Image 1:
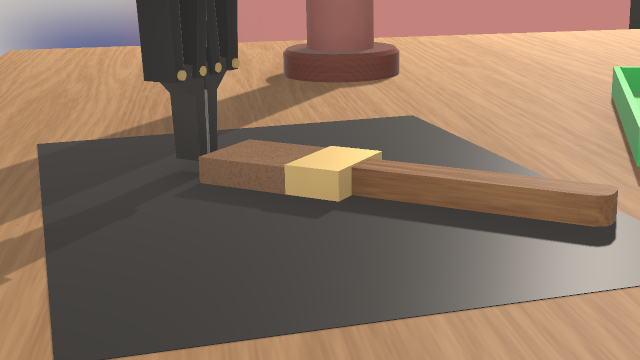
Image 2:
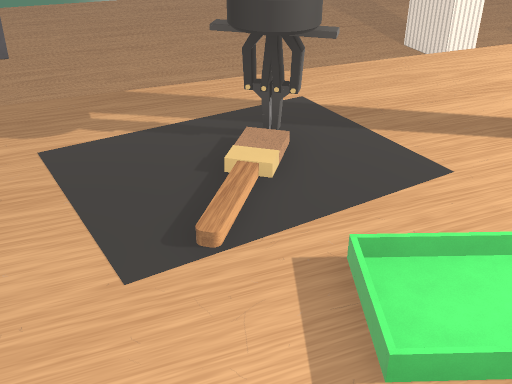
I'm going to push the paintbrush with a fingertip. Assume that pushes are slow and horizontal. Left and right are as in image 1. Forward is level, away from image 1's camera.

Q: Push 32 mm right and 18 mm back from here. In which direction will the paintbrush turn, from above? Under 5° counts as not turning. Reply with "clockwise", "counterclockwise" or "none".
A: none
